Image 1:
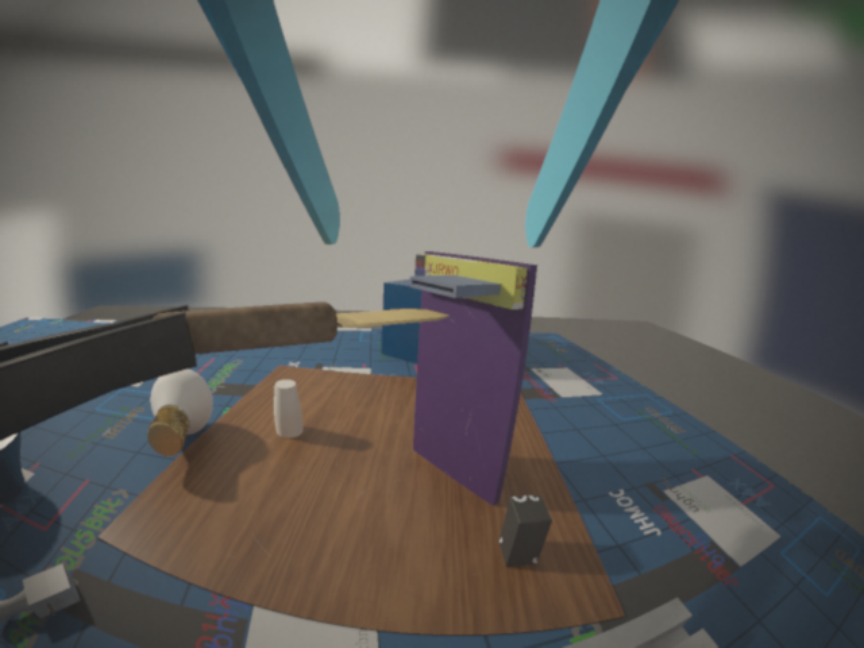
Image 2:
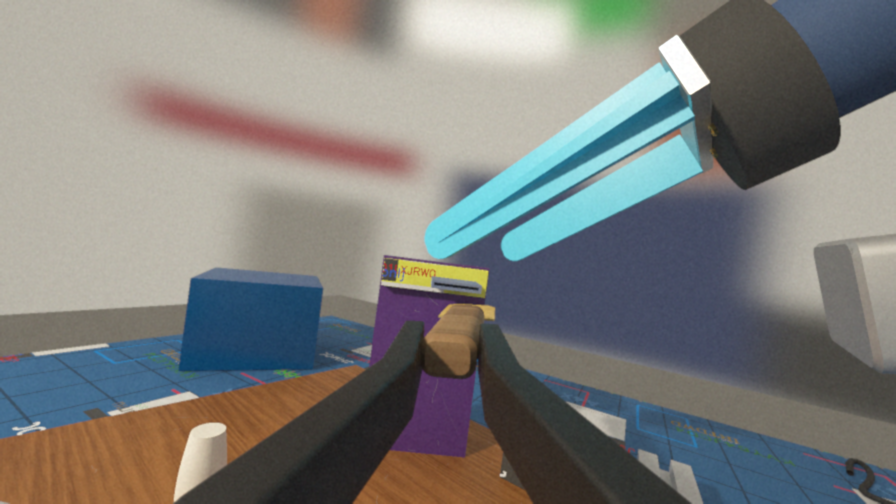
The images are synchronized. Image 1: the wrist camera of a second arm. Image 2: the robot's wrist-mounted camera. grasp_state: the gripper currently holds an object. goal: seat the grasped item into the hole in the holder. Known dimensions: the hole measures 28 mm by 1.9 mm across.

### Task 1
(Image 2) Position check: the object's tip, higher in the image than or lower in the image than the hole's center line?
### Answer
lower
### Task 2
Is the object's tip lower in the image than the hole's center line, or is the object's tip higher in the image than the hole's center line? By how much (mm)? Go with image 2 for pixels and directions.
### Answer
lower, 10.8 mm
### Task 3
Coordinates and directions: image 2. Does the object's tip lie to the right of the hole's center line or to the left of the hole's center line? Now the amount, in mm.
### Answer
right, 9.3 mm
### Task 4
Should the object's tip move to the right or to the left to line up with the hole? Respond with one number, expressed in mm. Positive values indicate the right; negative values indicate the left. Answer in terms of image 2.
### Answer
-9.3
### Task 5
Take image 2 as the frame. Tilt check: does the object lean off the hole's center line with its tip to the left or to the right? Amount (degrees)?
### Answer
right, 11 deg
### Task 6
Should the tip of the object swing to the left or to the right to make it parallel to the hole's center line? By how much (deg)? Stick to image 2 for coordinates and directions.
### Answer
left, 11 deg
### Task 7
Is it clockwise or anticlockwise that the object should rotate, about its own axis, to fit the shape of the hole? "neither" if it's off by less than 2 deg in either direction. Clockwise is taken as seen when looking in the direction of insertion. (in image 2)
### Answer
clockwise
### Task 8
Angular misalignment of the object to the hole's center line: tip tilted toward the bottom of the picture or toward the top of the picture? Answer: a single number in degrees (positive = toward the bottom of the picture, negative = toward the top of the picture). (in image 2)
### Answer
0
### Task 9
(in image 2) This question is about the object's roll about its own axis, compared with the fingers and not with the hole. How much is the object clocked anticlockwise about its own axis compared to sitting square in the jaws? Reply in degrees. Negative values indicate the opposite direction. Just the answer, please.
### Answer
0
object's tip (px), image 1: x=437, y=313
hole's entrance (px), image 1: x=431, y=286
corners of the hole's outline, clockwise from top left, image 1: x=412, y=280, x=453, y=288, x=453, y=293, x=411, y=283
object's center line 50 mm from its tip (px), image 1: x=317, y=322
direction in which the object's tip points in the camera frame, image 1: [0.87, -0.08, 0.49]
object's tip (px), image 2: x=472, y=305
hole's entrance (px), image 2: x=456, y=286
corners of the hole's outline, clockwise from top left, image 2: x=434, y=282, x=479, y=288, x=478, y=290, x=434, y=285
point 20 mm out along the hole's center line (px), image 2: x=459, y=290
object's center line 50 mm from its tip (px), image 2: x=465, y=320
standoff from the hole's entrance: 4.9 mm
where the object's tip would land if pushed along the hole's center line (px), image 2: x=471, y=303
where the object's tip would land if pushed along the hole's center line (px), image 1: x=445, y=312
